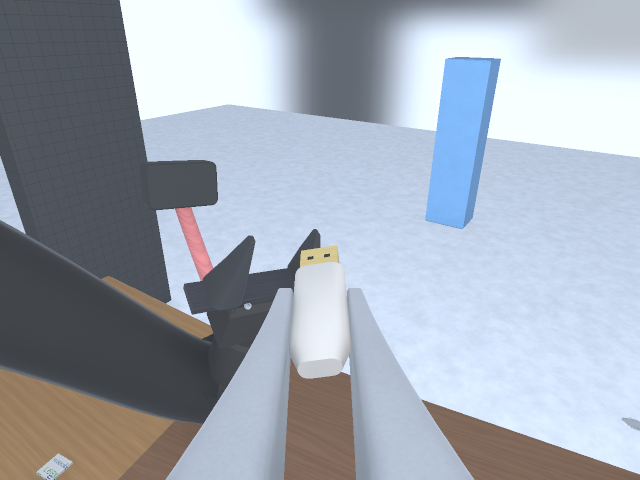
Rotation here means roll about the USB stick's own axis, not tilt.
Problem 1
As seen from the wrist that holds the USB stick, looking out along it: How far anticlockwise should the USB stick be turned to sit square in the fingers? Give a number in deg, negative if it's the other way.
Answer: -10

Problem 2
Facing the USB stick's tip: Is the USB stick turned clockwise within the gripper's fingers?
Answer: yes

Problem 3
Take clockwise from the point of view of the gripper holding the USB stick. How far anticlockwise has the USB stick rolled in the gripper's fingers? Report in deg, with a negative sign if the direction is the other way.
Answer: 10

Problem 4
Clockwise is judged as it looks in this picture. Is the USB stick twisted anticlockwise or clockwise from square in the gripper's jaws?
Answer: anticlockwise
